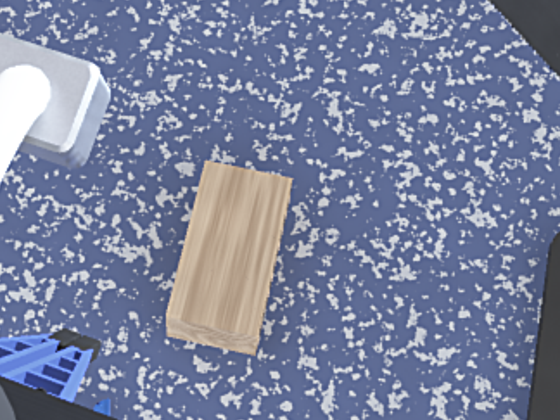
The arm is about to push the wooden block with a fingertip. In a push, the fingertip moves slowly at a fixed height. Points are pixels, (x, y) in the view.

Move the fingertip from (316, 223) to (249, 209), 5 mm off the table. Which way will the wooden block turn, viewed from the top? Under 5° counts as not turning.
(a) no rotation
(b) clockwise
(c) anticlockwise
c
